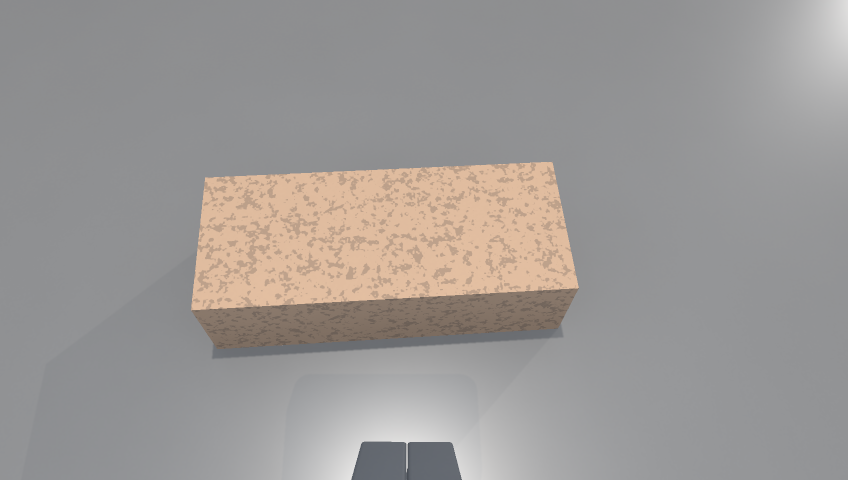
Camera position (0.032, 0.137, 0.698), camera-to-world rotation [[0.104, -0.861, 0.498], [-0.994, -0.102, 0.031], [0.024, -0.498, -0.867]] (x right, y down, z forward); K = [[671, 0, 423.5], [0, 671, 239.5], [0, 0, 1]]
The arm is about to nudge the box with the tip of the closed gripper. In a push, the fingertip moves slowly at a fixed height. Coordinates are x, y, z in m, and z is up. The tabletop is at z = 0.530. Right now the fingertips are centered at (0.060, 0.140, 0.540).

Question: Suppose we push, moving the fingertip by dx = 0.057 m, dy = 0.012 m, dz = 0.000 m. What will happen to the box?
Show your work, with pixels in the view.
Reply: The push goes from (406, 479) to (385, 253).
In the view, it goes mostly up.
The center of mass is at (385, 254). Projected to the push's height, it's at (386, 259).
The push's line passes through the center of mass.
Pushing up, through the center of mass, slides it with almost no turn.
Answer: It slides along with almost no turn.
